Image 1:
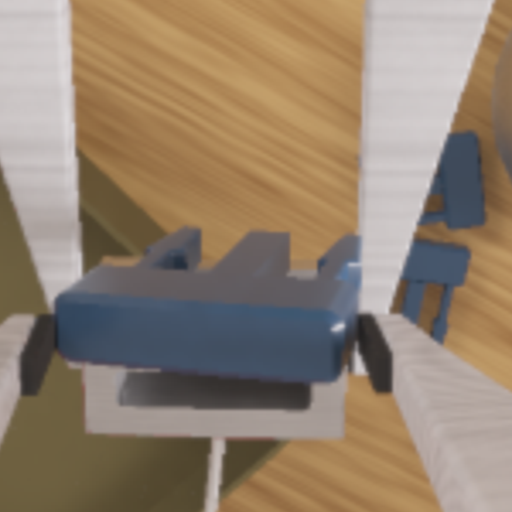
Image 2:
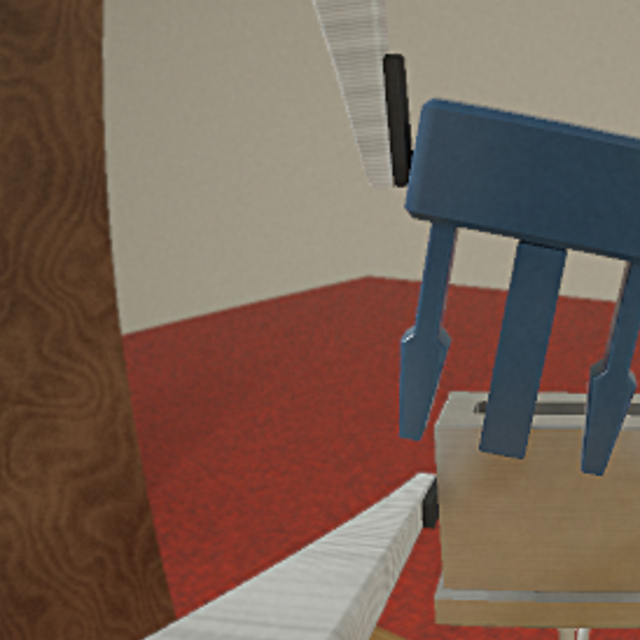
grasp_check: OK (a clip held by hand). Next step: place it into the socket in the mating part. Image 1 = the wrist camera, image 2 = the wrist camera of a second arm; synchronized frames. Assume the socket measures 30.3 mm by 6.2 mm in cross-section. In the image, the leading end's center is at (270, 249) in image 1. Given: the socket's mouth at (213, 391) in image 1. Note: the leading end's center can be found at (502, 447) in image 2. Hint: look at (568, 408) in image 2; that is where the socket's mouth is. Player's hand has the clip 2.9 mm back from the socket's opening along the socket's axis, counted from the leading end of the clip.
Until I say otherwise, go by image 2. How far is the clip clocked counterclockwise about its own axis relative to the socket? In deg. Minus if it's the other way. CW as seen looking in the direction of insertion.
1
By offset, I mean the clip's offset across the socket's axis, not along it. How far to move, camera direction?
23.8 mm away from the camera.
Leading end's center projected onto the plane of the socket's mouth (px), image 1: (270, 243)
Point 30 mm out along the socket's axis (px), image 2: (570, 219)
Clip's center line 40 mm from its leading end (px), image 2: (564, 140)
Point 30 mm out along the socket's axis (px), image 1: (199, 487)
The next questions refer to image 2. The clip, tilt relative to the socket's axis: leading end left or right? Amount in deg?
Left, 11°
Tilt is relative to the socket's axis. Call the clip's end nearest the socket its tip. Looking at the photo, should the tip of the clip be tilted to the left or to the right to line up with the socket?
To the right.
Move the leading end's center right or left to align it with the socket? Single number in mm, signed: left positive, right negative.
-9.6
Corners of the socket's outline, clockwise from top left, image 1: (114, 370), (312, 374), (311, 410), (116, 406)
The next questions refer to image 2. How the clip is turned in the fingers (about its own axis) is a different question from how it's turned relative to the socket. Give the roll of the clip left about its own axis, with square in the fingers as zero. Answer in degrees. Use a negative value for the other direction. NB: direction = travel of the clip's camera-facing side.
0
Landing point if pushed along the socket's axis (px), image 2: (502, 468)
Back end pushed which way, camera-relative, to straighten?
Away from the camera.
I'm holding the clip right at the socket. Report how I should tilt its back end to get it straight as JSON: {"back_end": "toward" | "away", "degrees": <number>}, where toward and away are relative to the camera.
{"back_end": "away", "degrees": 4}
